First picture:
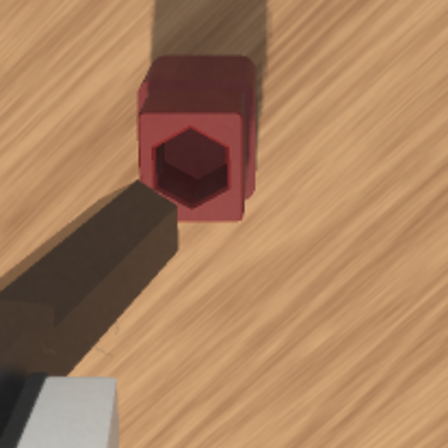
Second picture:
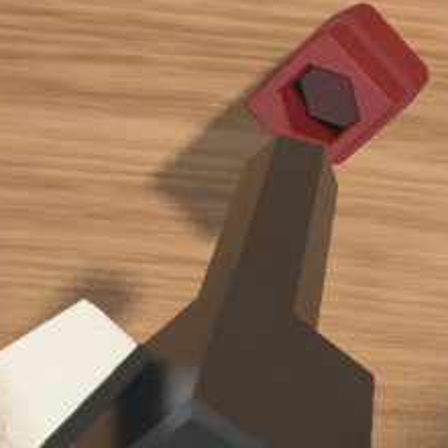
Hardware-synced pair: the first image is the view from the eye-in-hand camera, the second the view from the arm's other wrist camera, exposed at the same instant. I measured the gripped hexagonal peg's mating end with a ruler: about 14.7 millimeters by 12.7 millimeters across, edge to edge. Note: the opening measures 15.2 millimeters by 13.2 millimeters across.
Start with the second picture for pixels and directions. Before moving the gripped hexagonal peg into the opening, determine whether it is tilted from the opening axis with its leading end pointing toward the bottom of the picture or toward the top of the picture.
Up
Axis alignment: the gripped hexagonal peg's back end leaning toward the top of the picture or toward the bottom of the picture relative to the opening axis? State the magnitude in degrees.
Down, 11.5 deg
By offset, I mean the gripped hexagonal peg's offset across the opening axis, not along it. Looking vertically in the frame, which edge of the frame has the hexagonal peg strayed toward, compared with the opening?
The bottom edge
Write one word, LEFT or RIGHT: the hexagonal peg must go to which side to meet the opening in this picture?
LEFT
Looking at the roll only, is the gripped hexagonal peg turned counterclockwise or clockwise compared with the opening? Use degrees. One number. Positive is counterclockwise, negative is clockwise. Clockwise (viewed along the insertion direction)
0.0
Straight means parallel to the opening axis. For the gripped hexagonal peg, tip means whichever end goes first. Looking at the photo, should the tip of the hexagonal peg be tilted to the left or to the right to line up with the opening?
To the right.
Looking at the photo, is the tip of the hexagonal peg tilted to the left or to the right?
To the left.
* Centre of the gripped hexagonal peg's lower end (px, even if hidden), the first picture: (141, 222)
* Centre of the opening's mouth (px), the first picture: (191, 167)
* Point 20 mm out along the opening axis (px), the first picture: (182, 206)
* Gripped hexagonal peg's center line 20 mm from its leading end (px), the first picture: (89, 271)
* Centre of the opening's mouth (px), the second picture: (318, 105)
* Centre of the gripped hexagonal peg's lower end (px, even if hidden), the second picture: (293, 172)
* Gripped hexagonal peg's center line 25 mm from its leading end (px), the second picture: (272, 253)
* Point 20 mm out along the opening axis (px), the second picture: (290, 128)
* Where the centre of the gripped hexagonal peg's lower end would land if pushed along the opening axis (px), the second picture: (335, 131)
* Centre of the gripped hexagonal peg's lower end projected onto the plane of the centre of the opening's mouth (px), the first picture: (160, 162)
